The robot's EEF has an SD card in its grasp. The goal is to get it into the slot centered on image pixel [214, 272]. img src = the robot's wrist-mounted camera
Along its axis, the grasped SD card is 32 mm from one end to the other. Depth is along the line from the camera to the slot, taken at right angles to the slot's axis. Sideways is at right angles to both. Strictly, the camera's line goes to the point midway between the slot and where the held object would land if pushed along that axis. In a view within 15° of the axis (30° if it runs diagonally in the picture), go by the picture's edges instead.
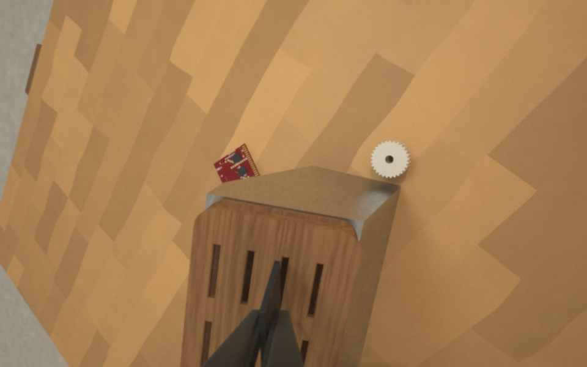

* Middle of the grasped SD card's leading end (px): (277, 287)
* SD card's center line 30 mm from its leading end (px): (264, 341)
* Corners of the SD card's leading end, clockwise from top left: (274, 260), (279, 260), (280, 313), (275, 313)
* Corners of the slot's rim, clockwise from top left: (213, 244), (220, 245), (214, 299), (208, 297)
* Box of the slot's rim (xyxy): [208, 244, 220, 299]

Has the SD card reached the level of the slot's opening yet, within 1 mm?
No
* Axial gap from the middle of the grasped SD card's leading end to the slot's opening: 4.5 mm
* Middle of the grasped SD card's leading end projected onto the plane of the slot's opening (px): (279, 282)

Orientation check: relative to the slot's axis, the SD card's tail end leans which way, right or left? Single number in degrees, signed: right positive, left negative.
1

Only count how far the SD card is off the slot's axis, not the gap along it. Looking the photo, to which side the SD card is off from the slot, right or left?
Right

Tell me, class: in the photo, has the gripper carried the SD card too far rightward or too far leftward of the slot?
It has carried it too far rightward.

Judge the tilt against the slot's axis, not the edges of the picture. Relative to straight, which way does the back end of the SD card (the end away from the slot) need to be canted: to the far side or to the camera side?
Camera side

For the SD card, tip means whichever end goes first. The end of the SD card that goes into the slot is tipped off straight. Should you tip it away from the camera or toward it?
away

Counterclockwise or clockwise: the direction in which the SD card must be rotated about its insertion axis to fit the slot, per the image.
clockwise
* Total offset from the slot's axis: 27.7 mm
